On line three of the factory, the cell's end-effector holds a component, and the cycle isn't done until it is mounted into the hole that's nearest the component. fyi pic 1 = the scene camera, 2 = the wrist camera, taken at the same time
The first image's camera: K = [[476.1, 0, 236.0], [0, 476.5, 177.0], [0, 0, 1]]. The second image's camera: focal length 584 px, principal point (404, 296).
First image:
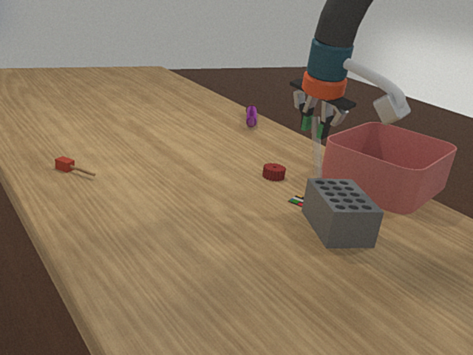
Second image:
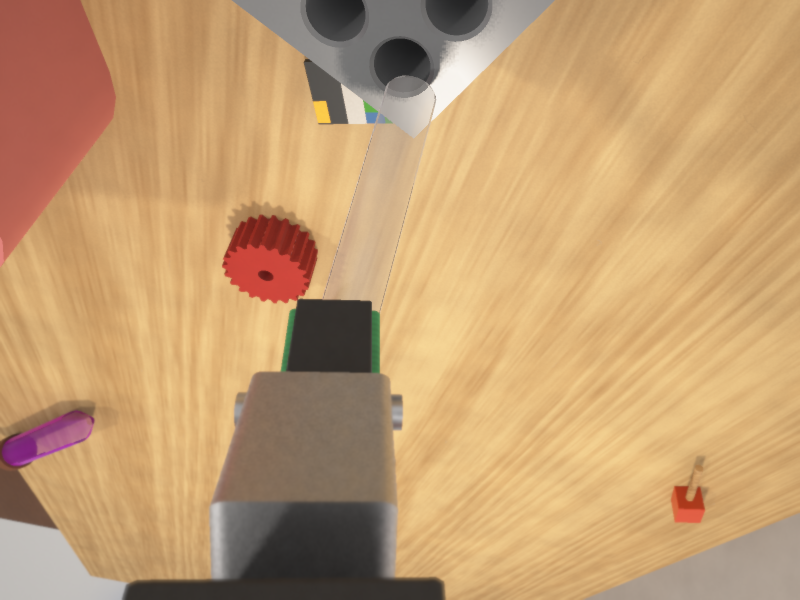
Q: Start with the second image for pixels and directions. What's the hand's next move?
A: Swing the component's tail end 3° right and 21° toward the camera, pivoting on its tip. Move the component 3 mm left and 2 mm toward the camera. Then guide it straight in.
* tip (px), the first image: (318, 178)
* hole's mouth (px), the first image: (319, 182)
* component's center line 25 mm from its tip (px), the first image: (317, 161)
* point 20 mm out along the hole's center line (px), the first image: (322, 169)
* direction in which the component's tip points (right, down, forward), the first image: [0.07, 0.99, 0.10]
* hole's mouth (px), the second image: (401, 68)
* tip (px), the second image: (411, 92)
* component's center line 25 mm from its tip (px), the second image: (385, 185)
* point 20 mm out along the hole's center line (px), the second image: (390, 117)
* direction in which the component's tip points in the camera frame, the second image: [0.23, -0.92, 0.33]
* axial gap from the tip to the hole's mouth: 6 mm
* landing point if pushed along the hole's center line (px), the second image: (414, 78)
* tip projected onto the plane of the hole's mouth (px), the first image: (317, 182)
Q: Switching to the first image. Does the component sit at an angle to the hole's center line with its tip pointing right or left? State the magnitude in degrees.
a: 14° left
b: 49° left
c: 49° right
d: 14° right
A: d
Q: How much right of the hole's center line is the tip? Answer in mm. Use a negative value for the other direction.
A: -4
